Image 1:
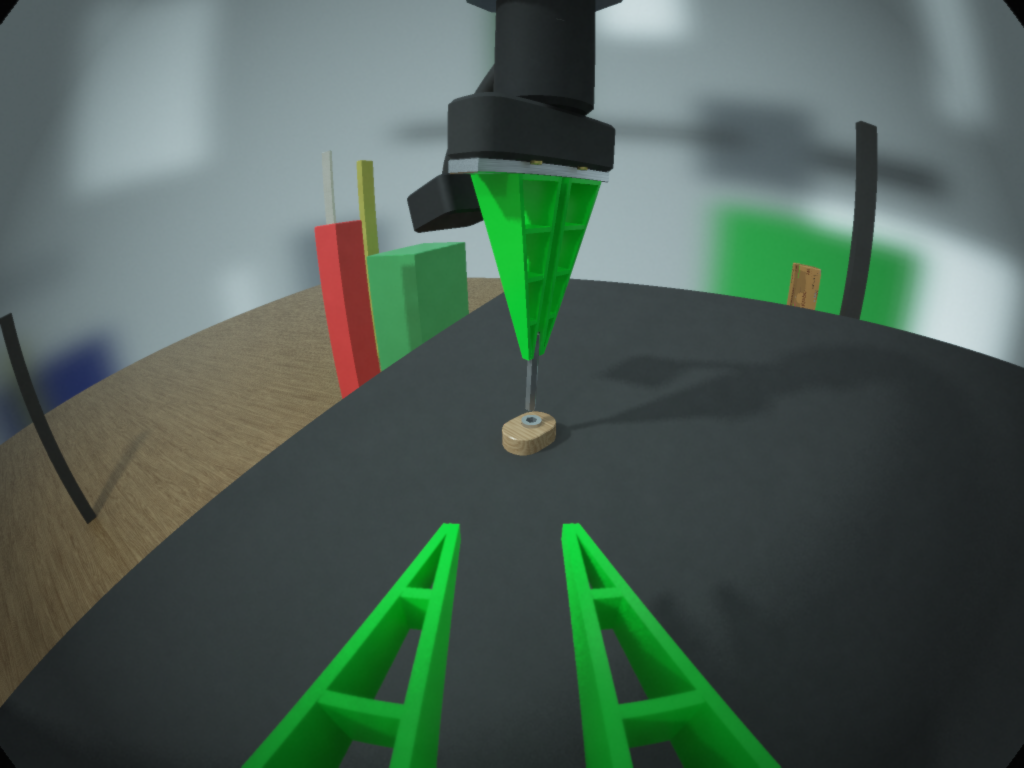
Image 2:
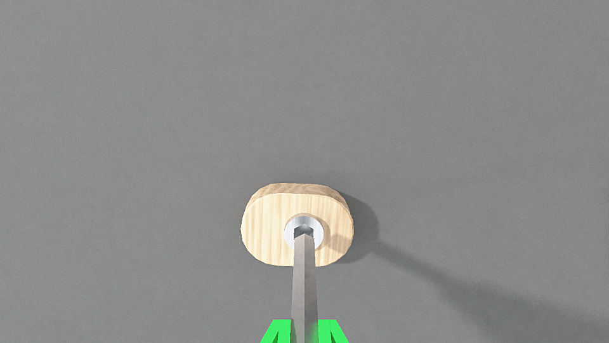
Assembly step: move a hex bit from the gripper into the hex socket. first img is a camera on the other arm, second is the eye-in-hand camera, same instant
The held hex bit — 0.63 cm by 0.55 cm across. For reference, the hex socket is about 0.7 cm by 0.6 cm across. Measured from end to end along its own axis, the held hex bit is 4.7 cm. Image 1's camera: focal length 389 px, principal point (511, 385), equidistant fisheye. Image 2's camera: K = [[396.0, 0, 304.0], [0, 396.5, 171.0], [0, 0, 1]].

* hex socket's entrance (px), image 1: (531, 419)
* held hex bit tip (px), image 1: (530, 408)
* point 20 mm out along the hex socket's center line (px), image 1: (531, 389)
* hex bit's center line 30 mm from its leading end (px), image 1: (532, 361)
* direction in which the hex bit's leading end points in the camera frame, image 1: [-0.02, 0.87, 0.49]
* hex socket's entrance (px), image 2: (303, 234)
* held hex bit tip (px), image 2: (304, 242)
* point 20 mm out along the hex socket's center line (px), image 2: (305, 268)
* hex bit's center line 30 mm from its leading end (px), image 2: (304, 316)
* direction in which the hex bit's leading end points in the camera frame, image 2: [0.00, -0.34, 0.94]
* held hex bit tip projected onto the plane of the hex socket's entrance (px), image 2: (304, 231)
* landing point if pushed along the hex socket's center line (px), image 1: (530, 419)
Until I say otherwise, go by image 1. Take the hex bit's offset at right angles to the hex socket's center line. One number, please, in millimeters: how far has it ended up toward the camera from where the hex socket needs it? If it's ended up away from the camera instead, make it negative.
-0.6 mm
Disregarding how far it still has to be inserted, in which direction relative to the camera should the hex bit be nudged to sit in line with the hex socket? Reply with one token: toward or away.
toward
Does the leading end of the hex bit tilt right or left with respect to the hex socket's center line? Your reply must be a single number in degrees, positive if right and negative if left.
-2.5
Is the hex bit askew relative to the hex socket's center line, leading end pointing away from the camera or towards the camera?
away
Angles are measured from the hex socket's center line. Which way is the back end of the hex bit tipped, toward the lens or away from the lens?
Toward the lens
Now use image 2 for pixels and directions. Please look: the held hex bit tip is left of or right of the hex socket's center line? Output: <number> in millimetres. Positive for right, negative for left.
+0.1
